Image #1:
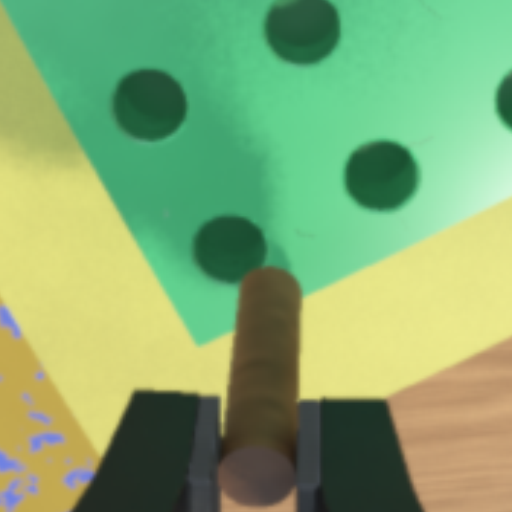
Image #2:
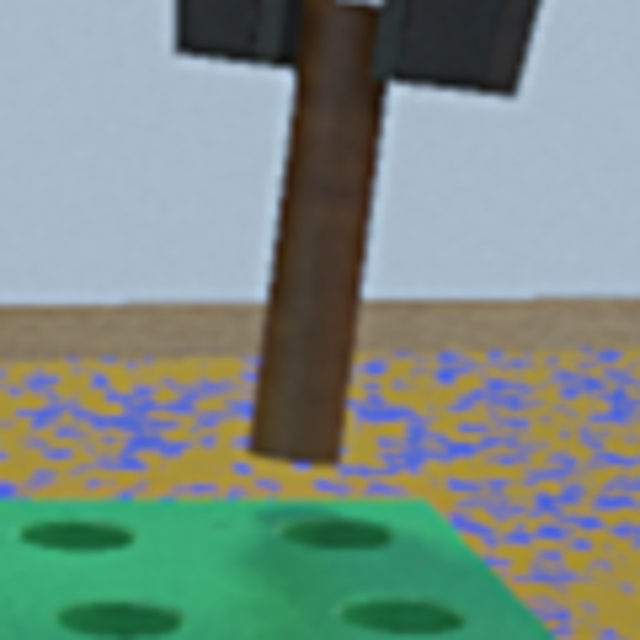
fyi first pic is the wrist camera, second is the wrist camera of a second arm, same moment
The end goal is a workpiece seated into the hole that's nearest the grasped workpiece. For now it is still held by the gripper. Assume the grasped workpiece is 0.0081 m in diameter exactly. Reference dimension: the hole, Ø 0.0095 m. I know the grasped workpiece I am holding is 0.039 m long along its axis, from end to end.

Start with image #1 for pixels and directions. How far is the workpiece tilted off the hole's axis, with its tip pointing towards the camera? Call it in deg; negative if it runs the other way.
8
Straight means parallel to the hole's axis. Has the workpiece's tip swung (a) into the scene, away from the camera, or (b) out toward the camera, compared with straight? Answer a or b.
b
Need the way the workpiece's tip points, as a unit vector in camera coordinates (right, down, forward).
[0.00, -0.28, 0.96]
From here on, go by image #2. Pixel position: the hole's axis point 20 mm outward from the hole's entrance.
[352, 298]
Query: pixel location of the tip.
[293, 457]
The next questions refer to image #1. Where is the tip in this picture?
[270, 294]
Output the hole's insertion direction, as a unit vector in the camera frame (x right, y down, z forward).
[-0.03, -0.14, 0.99]
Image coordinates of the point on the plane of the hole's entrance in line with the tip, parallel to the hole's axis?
[270, 280]
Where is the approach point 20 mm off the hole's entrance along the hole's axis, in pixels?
[224, 307]
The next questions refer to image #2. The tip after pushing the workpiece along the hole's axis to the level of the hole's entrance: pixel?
[290, 512]
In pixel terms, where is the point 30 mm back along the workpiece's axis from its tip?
[338, 107]
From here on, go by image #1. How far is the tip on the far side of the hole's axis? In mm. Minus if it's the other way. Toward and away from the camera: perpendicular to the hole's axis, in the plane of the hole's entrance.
4
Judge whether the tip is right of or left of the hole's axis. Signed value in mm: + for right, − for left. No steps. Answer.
5
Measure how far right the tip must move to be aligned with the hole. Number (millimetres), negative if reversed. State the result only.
-5
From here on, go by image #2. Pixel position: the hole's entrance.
[336, 532]
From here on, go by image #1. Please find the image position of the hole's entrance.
[230, 250]
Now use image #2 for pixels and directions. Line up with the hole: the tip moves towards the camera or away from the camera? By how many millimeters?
towards, 5 mm
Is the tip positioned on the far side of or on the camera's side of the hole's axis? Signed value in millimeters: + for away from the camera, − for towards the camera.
5
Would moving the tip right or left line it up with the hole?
right
